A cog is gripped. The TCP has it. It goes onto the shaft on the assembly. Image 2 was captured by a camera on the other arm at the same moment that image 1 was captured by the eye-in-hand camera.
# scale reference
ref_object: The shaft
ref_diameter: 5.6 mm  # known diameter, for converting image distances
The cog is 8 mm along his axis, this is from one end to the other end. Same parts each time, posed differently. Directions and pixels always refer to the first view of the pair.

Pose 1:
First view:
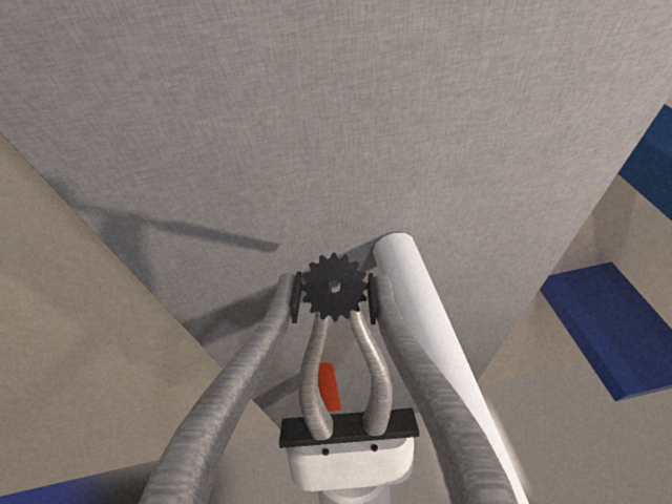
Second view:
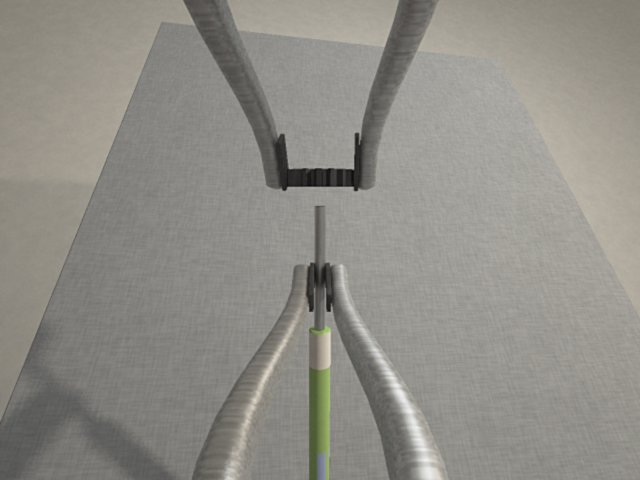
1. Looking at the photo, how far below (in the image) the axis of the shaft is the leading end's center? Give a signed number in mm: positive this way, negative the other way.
0.4
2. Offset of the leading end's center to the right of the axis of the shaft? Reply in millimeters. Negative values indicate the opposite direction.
0.0
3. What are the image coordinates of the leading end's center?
(334, 285)

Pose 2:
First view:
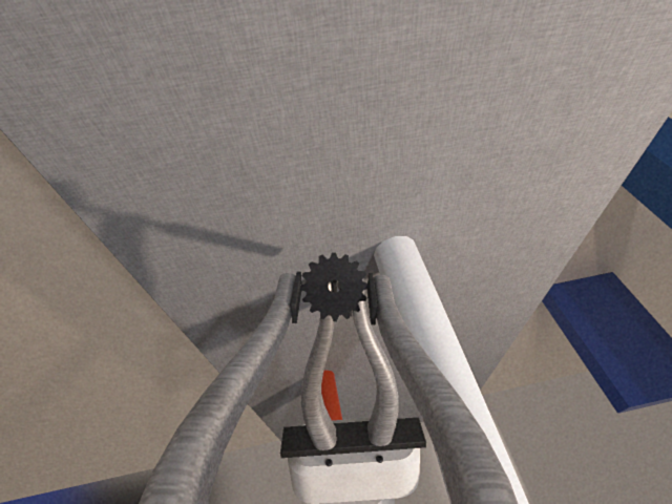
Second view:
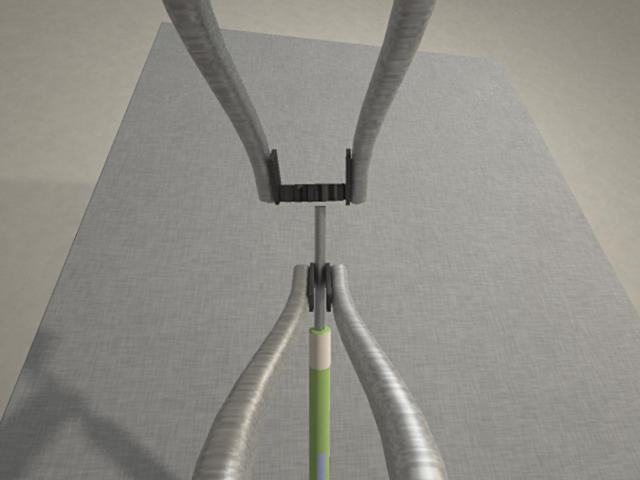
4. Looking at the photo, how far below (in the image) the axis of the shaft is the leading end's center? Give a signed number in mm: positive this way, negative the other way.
0.2
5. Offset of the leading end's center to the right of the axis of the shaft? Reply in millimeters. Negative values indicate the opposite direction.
-3.6
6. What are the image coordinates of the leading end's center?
(334, 285)
